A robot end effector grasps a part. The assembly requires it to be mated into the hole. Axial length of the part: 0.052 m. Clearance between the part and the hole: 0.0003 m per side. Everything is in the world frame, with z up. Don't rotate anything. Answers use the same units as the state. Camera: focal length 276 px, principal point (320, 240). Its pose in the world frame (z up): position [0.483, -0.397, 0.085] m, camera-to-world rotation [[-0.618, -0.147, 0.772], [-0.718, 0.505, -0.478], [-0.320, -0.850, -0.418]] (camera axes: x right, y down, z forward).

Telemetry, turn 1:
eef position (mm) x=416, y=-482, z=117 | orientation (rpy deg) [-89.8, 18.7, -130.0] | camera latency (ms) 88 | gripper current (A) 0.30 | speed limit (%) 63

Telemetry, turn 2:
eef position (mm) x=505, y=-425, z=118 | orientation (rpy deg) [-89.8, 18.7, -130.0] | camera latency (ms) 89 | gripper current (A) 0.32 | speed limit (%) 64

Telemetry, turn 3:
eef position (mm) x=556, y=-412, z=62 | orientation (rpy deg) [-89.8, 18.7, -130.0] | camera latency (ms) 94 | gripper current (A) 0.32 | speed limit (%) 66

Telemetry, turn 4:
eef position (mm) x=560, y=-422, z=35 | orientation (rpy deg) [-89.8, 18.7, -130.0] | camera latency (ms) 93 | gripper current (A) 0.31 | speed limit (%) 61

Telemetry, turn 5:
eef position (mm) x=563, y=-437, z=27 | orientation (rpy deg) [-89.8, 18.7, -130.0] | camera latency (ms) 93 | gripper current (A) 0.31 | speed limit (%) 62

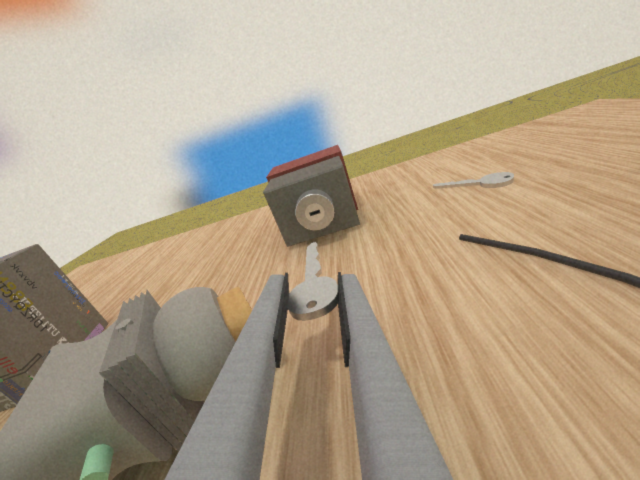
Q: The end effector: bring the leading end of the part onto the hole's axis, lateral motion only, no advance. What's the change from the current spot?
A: x=0, y=0, z=0
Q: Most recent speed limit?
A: 62%
